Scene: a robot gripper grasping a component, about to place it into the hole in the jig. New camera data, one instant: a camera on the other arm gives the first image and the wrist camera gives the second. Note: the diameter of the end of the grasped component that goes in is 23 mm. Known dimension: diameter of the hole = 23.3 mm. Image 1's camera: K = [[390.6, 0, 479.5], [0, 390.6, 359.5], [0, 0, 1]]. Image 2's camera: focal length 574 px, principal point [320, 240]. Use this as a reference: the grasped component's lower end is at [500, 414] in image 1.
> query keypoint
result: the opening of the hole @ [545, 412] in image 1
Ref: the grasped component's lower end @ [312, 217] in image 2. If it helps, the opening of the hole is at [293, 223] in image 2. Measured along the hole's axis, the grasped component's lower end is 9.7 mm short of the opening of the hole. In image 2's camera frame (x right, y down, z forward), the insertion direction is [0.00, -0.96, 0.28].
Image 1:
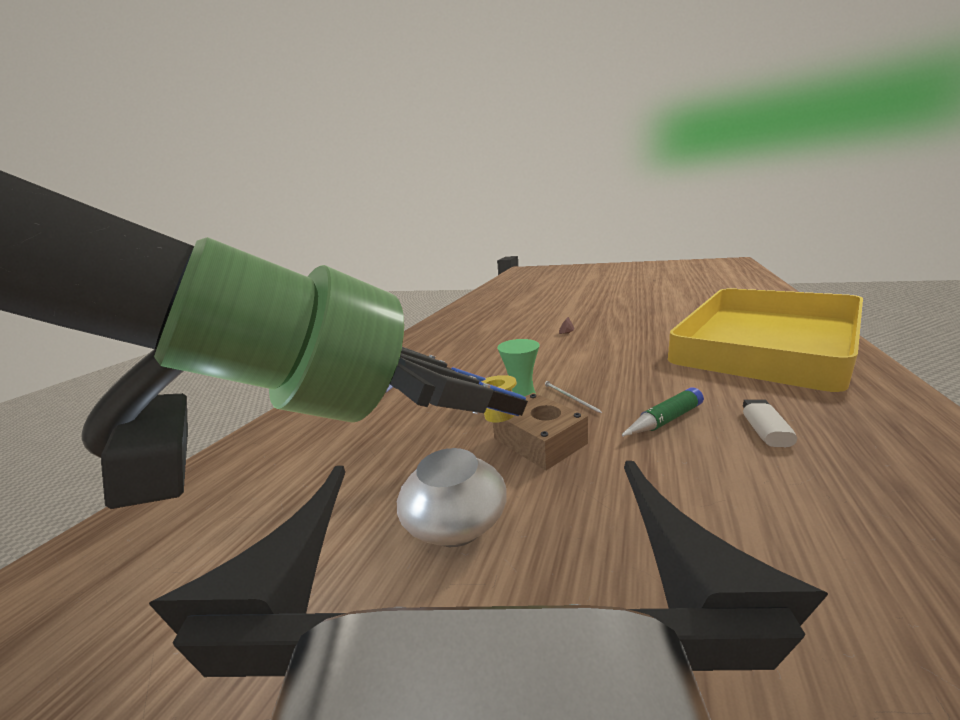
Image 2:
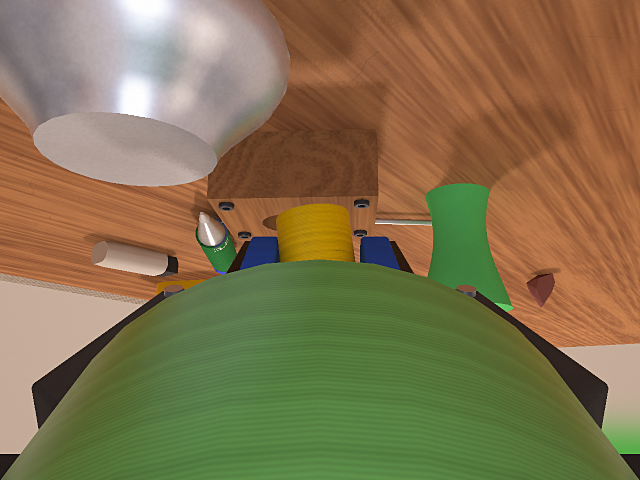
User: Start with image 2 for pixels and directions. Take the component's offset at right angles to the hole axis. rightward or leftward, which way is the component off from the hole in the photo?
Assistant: rightward
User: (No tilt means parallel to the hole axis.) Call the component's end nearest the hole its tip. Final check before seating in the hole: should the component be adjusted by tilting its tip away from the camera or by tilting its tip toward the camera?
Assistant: It should be adjusted by tilting its tip 2° toward the camera.
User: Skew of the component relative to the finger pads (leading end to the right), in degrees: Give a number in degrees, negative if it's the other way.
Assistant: -6
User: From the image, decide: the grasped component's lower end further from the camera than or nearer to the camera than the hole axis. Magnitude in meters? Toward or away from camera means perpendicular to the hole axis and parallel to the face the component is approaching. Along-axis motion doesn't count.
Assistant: 0.037 m nearer
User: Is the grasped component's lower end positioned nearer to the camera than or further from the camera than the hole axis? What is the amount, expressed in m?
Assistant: 0.037 m nearer
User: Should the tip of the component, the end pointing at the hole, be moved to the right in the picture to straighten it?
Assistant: Yes
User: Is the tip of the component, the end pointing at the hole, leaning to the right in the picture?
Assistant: No
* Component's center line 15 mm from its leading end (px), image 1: [496, 396]
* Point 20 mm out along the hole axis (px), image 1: [544, 389]
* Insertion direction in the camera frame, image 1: [0.10, 0.92, 0.37]
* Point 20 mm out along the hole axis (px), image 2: [292, 275]
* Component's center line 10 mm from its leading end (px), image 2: [315, 247]
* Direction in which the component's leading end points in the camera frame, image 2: [-0.11, -0.95, 0.31]
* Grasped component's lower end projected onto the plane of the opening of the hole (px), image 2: [312, 188]
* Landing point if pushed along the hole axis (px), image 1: [501, 426]
